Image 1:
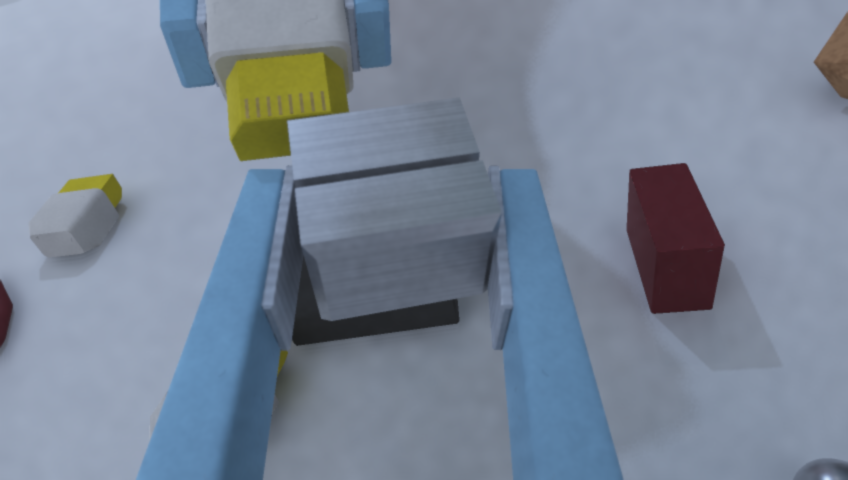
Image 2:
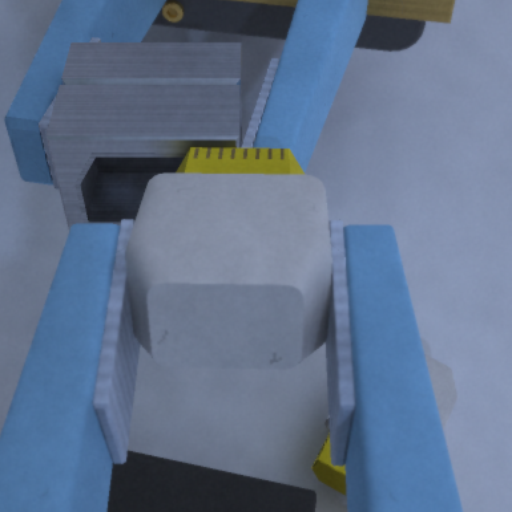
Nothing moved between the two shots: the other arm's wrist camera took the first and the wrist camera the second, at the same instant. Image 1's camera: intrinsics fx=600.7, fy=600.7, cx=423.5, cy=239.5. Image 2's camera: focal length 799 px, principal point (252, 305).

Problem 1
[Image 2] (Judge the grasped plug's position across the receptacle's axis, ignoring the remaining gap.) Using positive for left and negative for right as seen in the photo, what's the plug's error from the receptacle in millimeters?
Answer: -13.0 mm
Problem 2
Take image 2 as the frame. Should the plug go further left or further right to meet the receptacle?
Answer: left
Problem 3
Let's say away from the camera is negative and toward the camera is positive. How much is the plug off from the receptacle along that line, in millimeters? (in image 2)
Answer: +4.7 mm
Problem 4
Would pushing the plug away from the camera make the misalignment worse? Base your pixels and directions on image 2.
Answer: No
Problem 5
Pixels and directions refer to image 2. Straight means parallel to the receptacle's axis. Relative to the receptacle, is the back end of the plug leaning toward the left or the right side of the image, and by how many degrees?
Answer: Toward the left side, 3 degrees
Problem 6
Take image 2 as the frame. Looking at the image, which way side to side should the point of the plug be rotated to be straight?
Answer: Left
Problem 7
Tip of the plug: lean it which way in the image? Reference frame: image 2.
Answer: Left
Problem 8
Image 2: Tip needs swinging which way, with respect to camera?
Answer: Toward the camera.
